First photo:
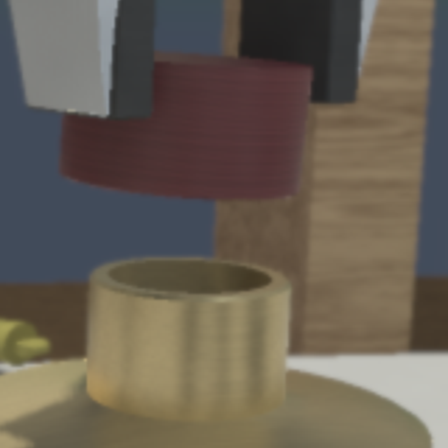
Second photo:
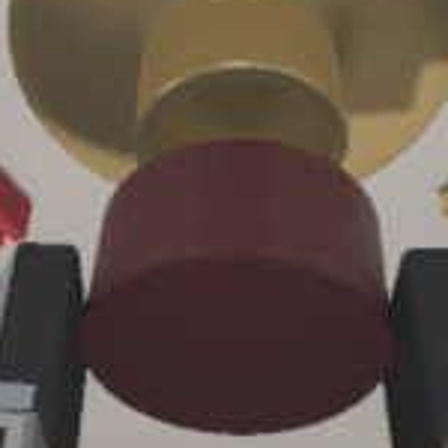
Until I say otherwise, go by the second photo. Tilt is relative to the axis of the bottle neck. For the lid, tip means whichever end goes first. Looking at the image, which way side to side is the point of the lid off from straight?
Right
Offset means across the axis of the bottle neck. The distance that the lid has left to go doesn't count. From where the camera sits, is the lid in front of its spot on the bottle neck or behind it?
behind
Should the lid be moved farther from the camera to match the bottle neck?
No
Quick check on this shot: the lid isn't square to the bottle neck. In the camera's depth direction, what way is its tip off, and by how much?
Away from the camera, 2°
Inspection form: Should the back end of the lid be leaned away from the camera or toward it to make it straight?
The back end should be leaned 2° away from the camera.
